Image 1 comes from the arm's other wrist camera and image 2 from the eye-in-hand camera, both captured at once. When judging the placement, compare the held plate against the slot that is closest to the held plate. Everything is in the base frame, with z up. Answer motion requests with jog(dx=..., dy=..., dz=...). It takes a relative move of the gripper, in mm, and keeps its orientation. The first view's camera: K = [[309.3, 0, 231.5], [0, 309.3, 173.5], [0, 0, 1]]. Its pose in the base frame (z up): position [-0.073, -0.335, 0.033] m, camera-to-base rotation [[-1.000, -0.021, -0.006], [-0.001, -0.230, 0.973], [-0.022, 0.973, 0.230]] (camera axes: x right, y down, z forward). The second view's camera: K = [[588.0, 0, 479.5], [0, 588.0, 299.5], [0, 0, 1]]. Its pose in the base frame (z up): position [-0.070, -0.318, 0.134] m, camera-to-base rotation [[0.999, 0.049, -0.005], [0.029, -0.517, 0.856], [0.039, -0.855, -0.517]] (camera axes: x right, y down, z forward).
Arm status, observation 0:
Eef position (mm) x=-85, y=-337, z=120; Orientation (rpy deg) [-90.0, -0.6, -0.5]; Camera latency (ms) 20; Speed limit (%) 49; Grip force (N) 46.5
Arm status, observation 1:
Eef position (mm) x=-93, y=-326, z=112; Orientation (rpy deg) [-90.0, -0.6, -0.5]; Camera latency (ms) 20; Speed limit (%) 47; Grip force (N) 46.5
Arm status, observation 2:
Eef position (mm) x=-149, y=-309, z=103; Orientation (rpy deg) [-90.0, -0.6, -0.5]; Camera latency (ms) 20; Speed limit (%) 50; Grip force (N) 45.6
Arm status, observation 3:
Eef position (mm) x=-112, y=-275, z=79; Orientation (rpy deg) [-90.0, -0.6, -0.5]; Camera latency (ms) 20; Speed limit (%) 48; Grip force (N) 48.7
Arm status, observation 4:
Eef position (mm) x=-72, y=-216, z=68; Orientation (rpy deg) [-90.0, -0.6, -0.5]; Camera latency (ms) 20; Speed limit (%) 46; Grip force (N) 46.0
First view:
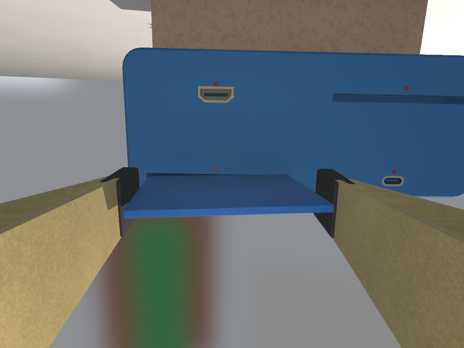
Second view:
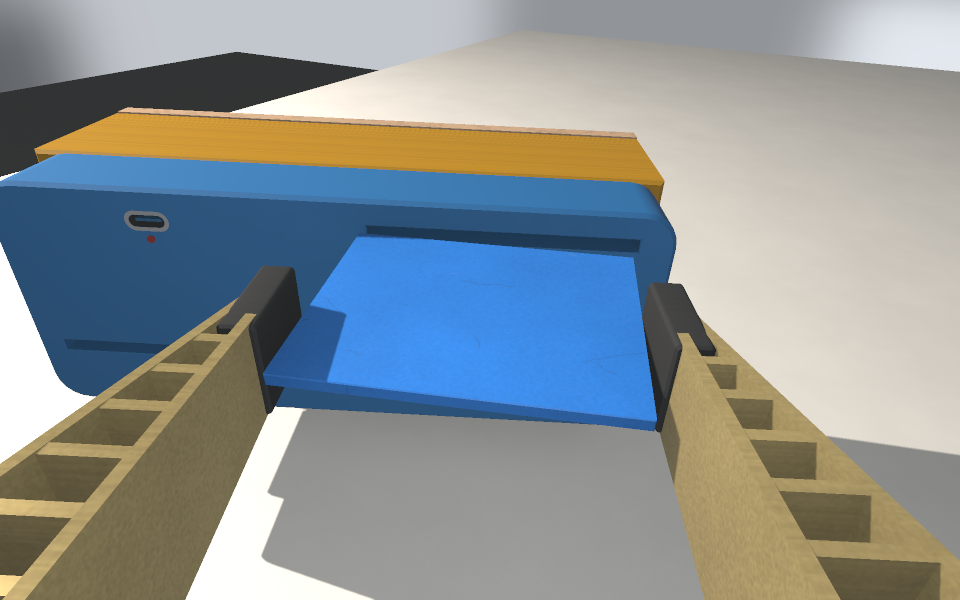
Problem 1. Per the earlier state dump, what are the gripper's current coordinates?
x=-72, y=-216, z=68
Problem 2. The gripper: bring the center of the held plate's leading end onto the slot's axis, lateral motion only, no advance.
jog(dx=2, dy=0, dz=1)
